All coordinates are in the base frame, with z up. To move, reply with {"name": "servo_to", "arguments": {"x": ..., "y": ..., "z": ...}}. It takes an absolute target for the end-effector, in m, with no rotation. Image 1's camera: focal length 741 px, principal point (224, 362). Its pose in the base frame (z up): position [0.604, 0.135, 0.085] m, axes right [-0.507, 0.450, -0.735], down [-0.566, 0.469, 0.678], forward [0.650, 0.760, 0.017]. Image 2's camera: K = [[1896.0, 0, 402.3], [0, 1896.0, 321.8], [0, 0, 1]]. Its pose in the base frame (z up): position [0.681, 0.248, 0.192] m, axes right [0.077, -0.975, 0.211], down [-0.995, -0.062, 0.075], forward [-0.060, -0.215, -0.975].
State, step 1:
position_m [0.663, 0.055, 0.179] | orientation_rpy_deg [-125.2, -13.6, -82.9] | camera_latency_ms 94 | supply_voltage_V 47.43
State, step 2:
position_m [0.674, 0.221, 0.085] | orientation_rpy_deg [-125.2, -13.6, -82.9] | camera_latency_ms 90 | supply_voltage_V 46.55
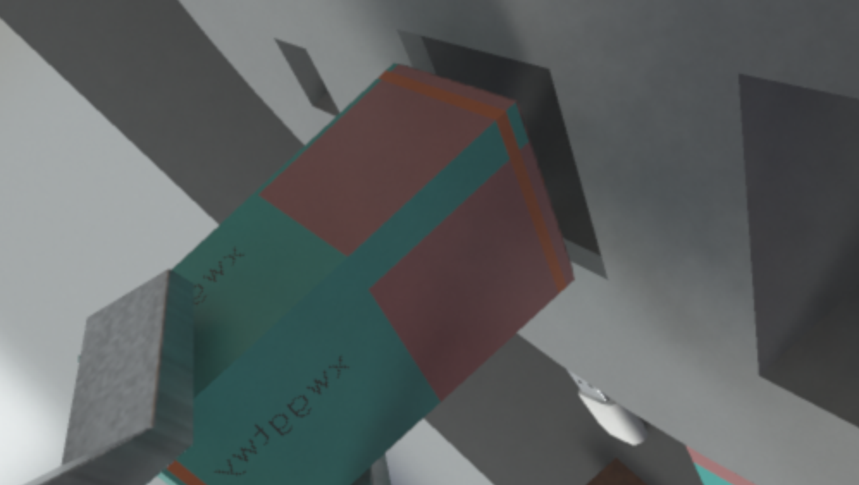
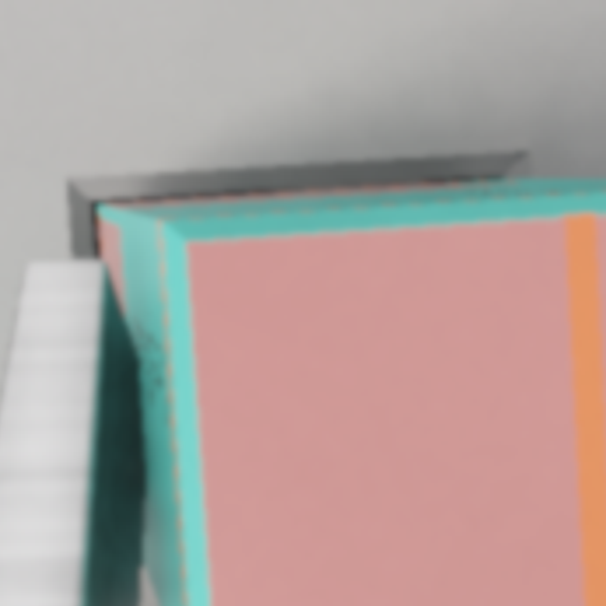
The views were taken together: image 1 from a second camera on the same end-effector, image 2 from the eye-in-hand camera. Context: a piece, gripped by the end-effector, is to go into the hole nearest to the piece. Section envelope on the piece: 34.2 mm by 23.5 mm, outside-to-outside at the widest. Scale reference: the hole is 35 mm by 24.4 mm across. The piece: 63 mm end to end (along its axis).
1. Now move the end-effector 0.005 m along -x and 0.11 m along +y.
{"name": "servo_to", "arguments": {"x": 0.669, "y": 0.331, "z": 0.085}}
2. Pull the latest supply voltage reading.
46.55 V
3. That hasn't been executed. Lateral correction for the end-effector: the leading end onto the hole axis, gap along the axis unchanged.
{"name": "servo_to", "arguments": {"x": 0.674, "y": 0.221, "z": 0.085}}
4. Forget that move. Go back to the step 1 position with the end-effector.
{"name": "servo_to", "arguments": {"x": 0.663, "y": 0.055, "z": 0.179}}
